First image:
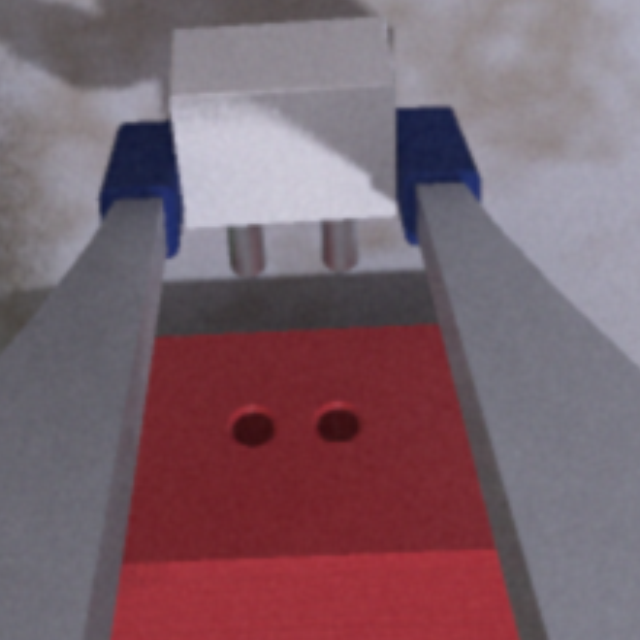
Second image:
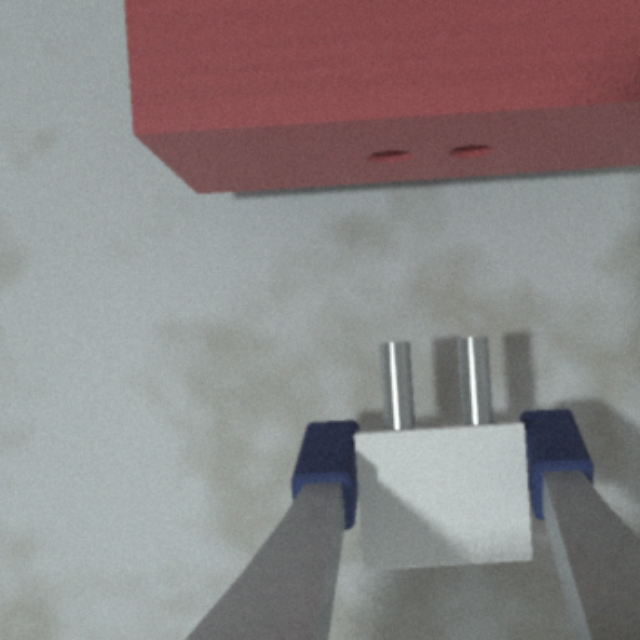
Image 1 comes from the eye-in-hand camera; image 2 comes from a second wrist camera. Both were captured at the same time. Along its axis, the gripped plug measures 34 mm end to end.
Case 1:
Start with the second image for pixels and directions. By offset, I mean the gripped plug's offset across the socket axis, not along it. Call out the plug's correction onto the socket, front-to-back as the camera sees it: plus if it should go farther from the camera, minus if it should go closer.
-5.2 mm
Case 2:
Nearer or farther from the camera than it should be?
farther
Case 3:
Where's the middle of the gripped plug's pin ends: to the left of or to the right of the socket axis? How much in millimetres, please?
Left, 1.4 mm
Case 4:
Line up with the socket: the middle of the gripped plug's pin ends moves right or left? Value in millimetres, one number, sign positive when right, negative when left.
1.4
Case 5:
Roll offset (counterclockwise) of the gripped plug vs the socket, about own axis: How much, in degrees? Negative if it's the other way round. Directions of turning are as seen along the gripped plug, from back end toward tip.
1
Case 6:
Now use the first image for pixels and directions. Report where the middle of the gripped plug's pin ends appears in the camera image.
(294, 261)
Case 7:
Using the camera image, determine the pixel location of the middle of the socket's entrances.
(295, 424)
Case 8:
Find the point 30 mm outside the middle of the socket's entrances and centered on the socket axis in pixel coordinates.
(284, 276)
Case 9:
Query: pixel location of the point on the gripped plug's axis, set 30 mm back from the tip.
(282, 80)
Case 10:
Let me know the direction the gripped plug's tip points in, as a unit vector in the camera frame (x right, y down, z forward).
[0.06, 0.77, 0.64]
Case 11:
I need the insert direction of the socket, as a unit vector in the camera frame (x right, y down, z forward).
[0.06, 0.77, 0.64]
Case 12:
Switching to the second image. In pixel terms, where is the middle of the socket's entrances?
(430, 154)
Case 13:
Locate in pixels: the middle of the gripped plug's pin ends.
(433, 340)
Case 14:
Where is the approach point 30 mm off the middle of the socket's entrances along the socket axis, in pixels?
(443, 356)
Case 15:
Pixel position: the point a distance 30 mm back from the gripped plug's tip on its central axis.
(446, 535)
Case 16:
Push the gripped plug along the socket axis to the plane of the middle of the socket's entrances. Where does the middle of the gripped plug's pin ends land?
(422, 162)
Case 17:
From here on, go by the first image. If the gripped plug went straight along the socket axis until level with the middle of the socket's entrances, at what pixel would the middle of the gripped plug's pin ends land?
(303, 393)
